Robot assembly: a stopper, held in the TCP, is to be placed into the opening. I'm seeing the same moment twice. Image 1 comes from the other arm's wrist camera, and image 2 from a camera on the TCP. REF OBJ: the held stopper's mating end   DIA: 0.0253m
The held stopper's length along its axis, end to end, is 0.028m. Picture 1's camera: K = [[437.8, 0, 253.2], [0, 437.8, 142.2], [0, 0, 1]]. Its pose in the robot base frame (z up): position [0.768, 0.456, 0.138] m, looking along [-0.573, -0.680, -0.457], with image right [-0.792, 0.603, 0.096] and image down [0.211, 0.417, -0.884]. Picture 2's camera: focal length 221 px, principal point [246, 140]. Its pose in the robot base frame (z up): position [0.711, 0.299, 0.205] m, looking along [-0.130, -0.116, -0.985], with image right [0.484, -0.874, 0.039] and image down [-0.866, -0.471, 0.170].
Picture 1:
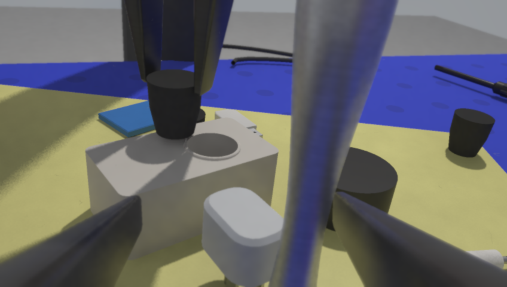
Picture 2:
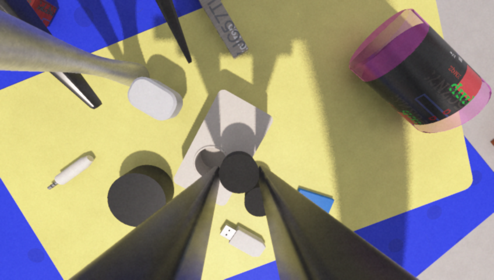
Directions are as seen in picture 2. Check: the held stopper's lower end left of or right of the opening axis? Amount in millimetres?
Right, 21 mm
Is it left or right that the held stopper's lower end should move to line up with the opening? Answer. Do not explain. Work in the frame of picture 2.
Left
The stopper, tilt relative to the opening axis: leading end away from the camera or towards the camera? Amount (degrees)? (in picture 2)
Away, 1°
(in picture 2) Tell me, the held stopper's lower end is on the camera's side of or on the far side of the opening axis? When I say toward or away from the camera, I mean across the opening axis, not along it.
Camera's side
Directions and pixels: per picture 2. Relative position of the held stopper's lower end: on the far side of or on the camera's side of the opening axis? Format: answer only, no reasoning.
Camera's side
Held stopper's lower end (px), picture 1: [175, 130]
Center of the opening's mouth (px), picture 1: [212, 144]
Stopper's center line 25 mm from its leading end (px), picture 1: [175, 84]
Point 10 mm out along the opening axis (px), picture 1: [213, 126]
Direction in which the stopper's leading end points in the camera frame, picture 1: [-0.08, 0.88, 0.47]
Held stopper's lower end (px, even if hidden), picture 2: [238, 163]
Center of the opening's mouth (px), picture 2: [211, 163]
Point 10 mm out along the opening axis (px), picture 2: [209, 167]
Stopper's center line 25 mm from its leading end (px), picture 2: [239, 172]
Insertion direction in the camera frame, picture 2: [-0.04, -0.17, 0.98]
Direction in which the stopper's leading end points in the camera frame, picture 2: [-0.05, -0.15, 0.99]
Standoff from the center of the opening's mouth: 2 mm
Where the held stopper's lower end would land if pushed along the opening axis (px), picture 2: [238, 162]
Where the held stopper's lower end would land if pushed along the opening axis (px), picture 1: [175, 133]
